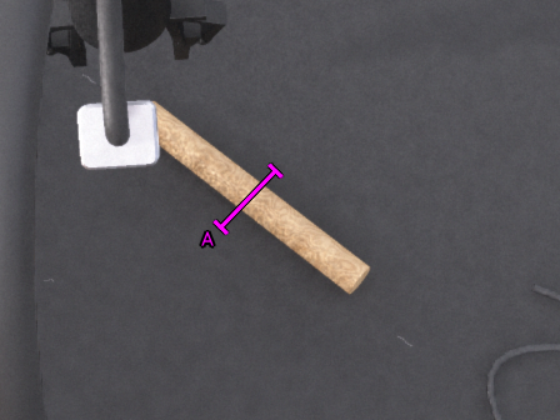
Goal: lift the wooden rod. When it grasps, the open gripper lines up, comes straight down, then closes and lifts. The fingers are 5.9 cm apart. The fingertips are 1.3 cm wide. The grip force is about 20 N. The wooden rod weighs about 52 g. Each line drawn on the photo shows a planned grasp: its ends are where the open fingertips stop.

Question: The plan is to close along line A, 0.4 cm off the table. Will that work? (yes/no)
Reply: yes
